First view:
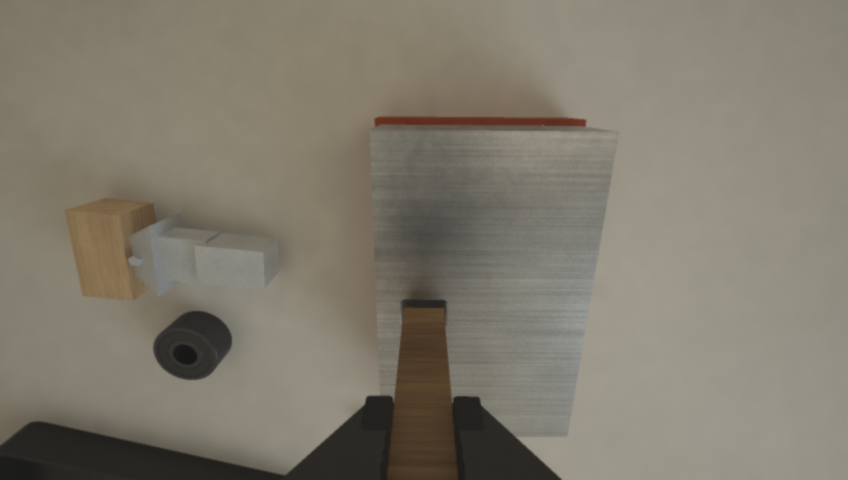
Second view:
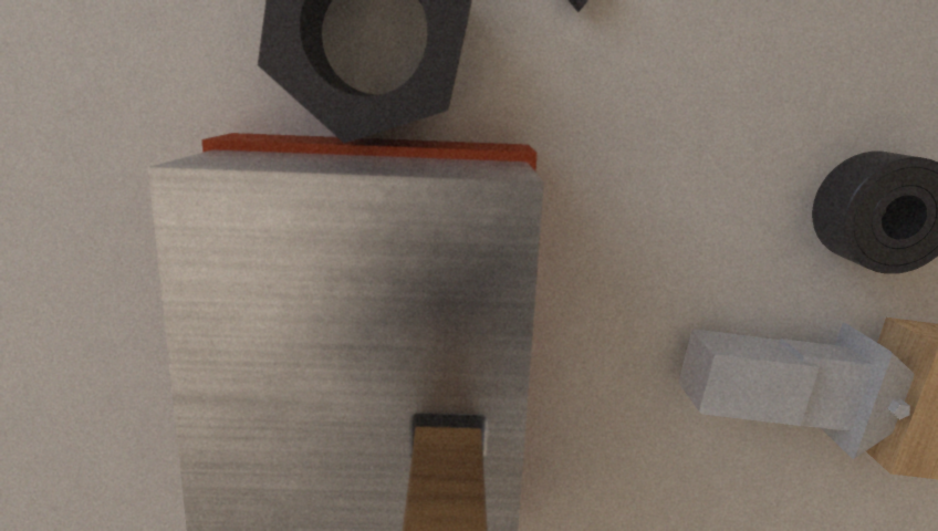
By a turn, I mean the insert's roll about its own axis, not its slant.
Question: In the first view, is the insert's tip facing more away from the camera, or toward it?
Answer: Away
